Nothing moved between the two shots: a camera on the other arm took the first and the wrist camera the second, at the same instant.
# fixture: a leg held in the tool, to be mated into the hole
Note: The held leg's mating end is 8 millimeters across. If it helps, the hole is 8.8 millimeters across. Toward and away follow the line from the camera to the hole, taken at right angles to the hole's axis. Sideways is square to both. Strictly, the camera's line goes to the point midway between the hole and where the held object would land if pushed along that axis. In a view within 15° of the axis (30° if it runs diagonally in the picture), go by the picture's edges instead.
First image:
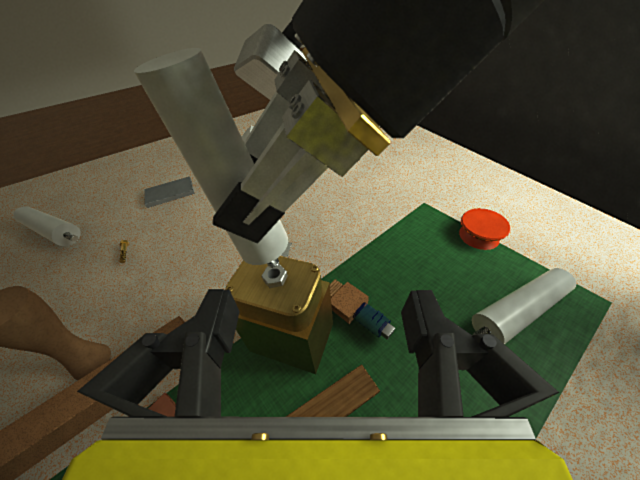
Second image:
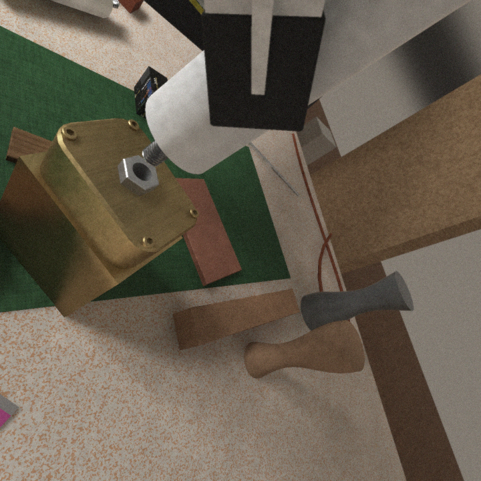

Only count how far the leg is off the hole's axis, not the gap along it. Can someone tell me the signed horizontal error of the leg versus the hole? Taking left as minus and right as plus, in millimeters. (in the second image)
-1.5 mm
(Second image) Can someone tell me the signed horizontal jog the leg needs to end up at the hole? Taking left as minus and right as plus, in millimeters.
+1.5 mm
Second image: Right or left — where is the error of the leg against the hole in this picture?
Left
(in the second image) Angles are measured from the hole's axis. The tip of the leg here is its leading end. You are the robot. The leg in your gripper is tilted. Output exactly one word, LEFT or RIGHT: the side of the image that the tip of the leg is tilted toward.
LEFT
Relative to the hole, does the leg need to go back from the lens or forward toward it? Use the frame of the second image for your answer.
Back from the lens, 1.1 mm.
